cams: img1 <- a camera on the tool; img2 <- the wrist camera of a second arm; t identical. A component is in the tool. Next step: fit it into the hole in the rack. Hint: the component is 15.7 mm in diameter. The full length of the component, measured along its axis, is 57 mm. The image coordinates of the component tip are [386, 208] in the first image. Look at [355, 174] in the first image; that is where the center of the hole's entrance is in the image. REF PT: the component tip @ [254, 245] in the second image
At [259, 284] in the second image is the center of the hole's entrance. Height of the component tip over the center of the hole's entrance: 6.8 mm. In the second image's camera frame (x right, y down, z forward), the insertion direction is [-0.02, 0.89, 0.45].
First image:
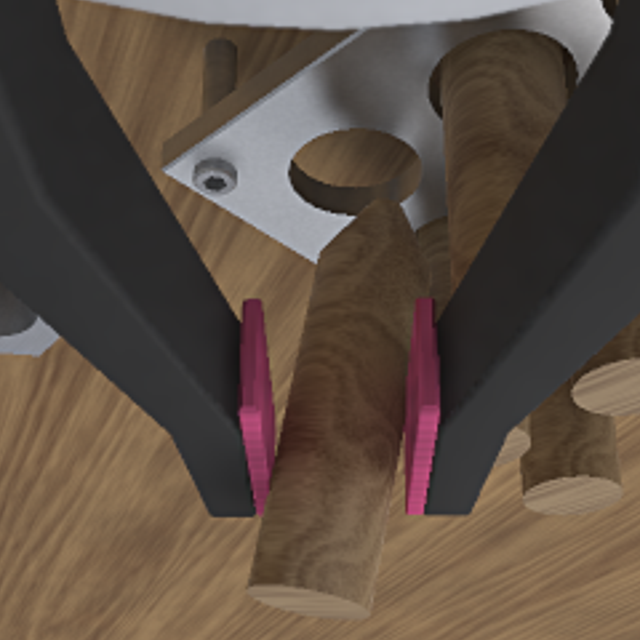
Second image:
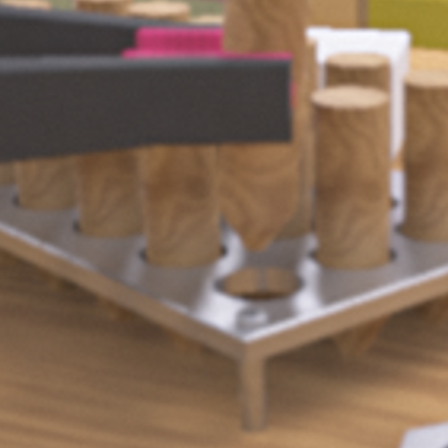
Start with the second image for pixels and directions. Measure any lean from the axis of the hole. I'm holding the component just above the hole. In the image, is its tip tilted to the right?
No
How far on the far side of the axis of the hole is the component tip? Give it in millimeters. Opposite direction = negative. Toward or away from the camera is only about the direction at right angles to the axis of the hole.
+4.3
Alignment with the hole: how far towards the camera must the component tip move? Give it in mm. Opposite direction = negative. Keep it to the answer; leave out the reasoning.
+4.3
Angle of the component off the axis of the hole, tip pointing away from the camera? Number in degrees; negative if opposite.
+11.4
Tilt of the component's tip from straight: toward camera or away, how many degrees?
Away, 11.4°
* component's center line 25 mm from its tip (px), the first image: [354, 371]
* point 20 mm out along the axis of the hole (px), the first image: [357, 293]
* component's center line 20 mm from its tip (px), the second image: [259, 157]
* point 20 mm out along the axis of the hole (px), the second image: [255, 189]
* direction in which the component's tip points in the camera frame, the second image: [-0.13, 0.79, 0.60]
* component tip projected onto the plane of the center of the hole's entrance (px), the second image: [255, 276]
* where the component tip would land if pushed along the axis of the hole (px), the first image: [385, 168]
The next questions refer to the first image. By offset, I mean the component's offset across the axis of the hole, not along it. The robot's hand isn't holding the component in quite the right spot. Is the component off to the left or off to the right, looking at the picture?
It's off to the right.
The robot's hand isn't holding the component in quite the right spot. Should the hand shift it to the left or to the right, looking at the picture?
It should shift it to the left.
